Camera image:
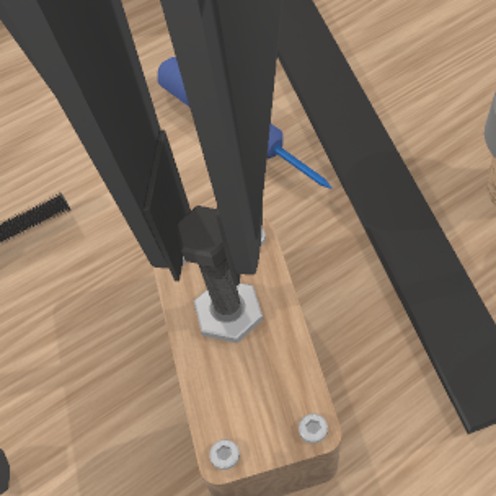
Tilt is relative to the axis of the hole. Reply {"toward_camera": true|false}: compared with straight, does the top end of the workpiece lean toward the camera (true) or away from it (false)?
{"toward_camera": true}

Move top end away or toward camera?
away

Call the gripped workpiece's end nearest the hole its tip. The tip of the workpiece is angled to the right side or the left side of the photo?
It is angled to the right side.

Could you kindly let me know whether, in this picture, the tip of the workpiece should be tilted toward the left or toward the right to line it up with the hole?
The tip should be tilted toward the left.

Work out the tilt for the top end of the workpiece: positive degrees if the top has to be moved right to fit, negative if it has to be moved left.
+2°
